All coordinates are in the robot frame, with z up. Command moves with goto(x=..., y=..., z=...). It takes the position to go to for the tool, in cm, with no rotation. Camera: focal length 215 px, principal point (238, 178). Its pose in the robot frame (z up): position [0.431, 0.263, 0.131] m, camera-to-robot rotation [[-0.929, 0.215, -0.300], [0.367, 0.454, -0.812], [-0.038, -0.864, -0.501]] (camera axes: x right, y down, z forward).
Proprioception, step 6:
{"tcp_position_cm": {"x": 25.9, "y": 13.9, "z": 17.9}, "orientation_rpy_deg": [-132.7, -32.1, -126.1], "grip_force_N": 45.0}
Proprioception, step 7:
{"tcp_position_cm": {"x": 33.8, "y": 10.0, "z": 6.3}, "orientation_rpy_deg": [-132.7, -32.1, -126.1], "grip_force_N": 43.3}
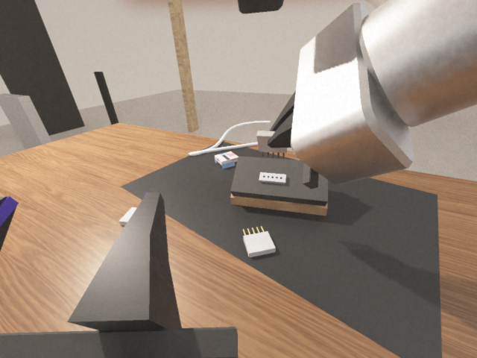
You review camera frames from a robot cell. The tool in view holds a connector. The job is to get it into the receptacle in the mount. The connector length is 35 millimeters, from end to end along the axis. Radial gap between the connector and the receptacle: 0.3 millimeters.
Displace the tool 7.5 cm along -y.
goto(x=33.8, y=2.5, z=6.3)
